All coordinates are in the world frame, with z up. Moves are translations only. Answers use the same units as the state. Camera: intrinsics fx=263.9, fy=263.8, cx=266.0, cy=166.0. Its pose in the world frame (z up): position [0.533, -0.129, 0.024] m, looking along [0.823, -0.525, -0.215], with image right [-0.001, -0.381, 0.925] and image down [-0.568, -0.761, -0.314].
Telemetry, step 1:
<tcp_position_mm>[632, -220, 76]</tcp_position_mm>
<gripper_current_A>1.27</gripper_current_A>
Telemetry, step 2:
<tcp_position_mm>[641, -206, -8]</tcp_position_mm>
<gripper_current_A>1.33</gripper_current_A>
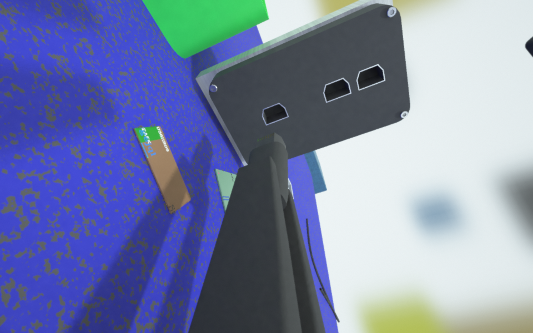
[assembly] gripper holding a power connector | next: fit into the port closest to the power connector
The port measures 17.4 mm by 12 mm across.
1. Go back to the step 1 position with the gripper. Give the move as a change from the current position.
[-9, -14, 84]
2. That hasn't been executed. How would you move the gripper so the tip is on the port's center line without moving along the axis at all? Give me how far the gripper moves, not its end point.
[0, 0, 4]
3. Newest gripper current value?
1.33 A
